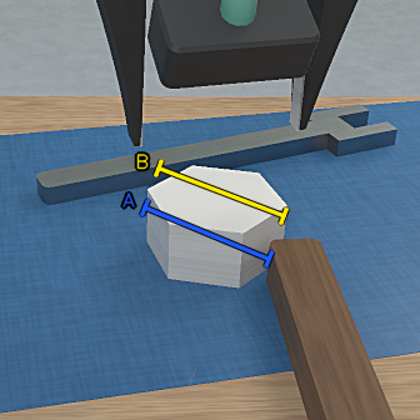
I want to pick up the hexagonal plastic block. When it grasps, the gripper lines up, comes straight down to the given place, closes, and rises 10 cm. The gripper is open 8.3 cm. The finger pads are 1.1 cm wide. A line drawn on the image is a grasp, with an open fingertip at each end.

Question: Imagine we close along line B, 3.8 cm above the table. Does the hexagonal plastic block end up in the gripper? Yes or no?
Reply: No
